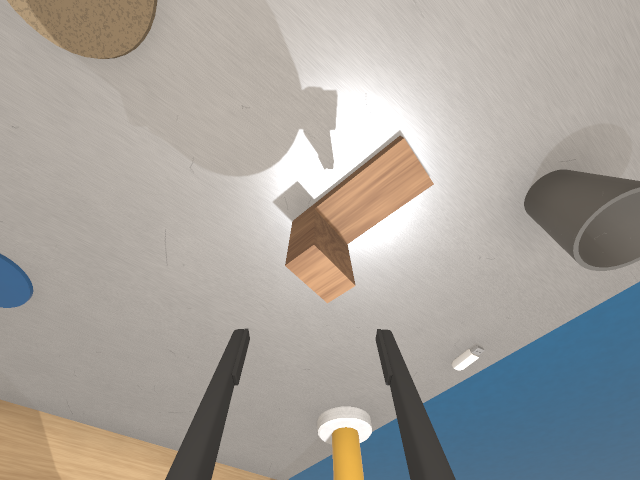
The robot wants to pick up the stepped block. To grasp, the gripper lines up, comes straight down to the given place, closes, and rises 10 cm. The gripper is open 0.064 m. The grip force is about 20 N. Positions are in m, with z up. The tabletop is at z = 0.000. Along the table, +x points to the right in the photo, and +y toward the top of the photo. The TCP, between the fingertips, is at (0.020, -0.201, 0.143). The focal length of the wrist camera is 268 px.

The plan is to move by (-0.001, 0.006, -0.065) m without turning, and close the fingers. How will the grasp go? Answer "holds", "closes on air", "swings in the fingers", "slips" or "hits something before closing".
closes on air
